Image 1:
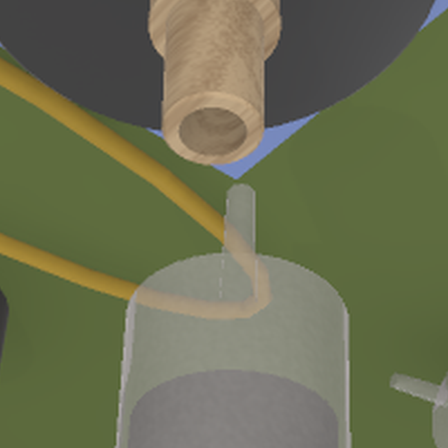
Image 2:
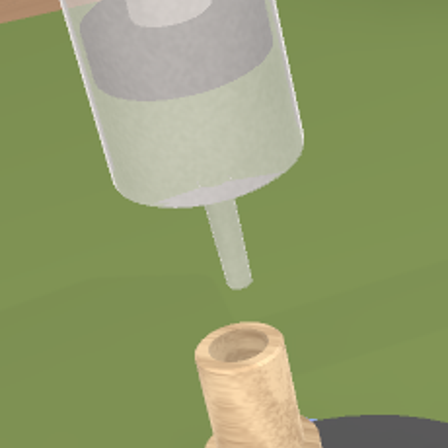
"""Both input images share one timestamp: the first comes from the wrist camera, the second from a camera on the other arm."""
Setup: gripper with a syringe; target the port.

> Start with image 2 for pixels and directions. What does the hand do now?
Shift the syringe 1.9 mm left and 3.4 mm towards the camera. Then slide it straight in.

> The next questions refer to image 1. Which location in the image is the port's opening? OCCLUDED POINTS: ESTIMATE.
[212, 132]

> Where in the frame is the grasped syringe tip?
[241, 193]

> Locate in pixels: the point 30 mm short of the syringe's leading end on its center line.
[234, 421]

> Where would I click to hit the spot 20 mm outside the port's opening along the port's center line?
[210, 276]

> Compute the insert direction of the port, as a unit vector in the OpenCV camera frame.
[0.01, -0.90, 0.43]

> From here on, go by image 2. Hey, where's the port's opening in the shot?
[238, 345]

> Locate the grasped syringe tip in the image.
[239, 282]

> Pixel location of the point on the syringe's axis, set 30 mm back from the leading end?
[184, 64]

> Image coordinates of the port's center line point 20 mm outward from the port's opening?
[206, 206]

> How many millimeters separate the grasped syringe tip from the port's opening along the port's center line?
6.9 mm

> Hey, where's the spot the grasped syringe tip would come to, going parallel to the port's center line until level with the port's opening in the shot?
[250, 328]

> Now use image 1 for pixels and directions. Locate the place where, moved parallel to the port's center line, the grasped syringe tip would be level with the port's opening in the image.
[241, 145]

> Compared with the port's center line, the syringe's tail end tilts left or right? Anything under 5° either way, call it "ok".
ok
